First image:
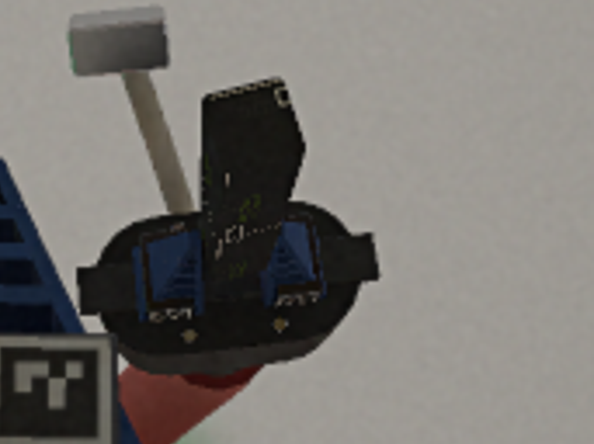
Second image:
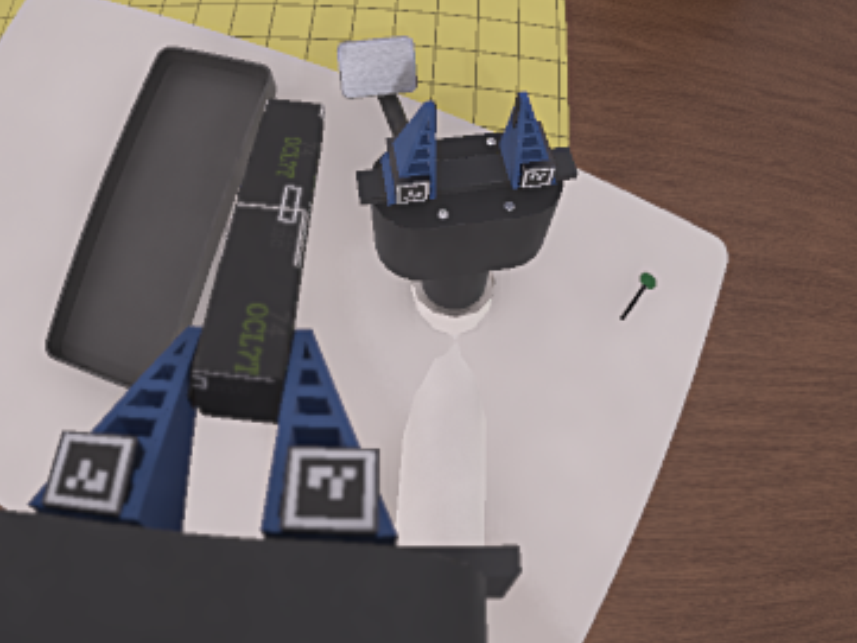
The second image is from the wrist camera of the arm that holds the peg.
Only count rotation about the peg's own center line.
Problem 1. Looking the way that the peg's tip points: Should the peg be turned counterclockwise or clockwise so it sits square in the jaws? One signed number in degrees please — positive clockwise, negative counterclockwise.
-8

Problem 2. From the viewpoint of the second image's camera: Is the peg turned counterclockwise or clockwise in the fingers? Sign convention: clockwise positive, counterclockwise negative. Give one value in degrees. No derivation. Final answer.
8

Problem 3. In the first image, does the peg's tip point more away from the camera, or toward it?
Toward
